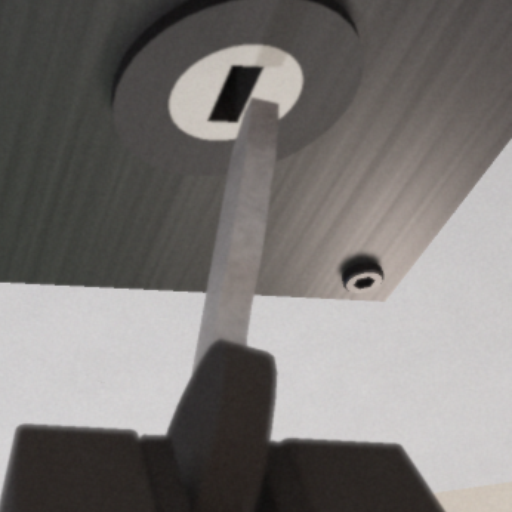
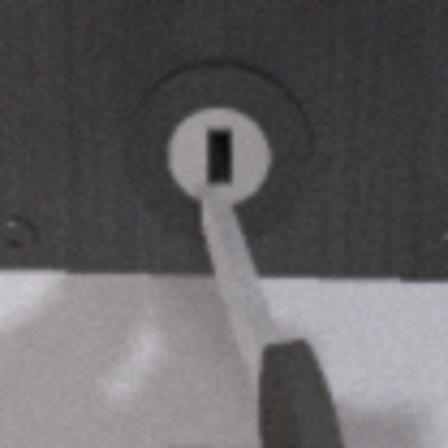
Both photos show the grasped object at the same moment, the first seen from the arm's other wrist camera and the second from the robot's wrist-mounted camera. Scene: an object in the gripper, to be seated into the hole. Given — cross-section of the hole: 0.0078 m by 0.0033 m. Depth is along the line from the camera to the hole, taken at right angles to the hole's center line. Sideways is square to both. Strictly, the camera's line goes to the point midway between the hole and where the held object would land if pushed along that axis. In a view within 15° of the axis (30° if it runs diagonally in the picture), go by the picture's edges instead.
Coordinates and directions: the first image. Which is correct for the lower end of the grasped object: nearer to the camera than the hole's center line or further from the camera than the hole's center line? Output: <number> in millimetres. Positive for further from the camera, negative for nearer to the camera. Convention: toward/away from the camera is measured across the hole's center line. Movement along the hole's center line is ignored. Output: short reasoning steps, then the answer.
The first image: tip at x=261, y=108, hole at x=234, y=94
The second image: tip at x=211, y=208, hole at x=219, y=156
Let g be the gap along the axis, d the offset away from the first image's camera, and s the offset to the right in the first image
s ≈ 2.1 mm
In the first image it looks 2.1 mm out along the axis: 0.71 g + 0.7 d - 0.01 s = 2.1
In the second image it looks 6.1 mm out along the axis: 0.48 g - 0.7 d + 0.53 s = 6.1
Solving: g = 6.0 mm, d = -3.0 mm
So: -3.0

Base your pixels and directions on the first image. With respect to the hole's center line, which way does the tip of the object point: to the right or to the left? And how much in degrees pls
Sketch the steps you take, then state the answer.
Tip at x=261, y=108
30 mm back along its center line: x=222, y=340
If it were straight, that would be at x=322, y=362
The difference has a component of 91.3 px to the left
At about 12.97 px/mm, that's 91.3 / 12.97 = 7.0 mm
Its tail end leans asin(7.0 / 30) = 13° that way, so its tip points to the right
So: 13° right

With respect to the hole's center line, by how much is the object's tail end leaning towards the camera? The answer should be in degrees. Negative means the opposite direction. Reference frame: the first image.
9

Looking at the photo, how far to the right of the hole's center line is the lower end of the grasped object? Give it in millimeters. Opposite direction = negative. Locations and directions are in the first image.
2.1

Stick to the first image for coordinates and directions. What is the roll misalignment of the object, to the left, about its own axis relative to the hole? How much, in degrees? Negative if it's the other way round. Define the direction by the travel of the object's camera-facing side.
0

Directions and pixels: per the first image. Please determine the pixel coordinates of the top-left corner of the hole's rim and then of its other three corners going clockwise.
x=231, y=64, x=264, y=66, x=237, y=122, x=206, y=121

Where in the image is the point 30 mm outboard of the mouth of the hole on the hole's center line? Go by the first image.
x=287, y=329

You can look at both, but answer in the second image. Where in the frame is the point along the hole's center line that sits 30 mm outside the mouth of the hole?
x=195, y=300

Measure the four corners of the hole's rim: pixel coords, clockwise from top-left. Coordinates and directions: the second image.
x=206, y=128, x=231, y=128, x=231, y=185, x=206, y=184

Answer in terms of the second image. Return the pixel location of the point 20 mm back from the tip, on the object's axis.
x=246, y=309

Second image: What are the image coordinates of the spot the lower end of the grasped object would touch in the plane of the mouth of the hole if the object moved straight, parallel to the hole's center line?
x=216, y=183

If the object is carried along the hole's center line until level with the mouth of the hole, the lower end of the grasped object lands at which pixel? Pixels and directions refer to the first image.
x=251, y=67
